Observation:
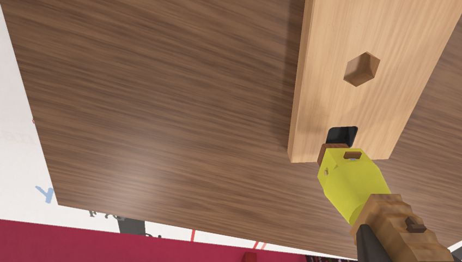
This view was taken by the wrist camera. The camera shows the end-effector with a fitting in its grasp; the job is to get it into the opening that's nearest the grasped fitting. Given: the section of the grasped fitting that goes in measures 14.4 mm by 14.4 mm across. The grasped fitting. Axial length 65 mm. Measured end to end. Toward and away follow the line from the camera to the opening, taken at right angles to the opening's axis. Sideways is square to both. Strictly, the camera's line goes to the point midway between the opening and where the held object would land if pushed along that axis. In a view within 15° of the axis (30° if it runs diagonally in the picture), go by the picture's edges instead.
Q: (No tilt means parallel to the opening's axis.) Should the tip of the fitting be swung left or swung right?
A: It should be swung right.
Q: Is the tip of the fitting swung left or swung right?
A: It's swung left.
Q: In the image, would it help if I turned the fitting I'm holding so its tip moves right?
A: Yes
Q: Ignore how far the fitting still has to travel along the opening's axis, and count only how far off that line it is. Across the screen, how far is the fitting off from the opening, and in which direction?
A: 9 mm to the left
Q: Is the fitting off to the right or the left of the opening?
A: It's off to the left.
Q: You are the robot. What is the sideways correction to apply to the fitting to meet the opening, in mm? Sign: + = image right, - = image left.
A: +9 mm
